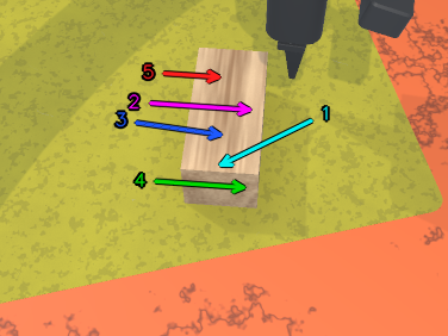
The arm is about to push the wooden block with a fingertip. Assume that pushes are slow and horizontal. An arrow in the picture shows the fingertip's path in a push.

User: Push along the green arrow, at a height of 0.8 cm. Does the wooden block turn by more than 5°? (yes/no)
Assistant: yes
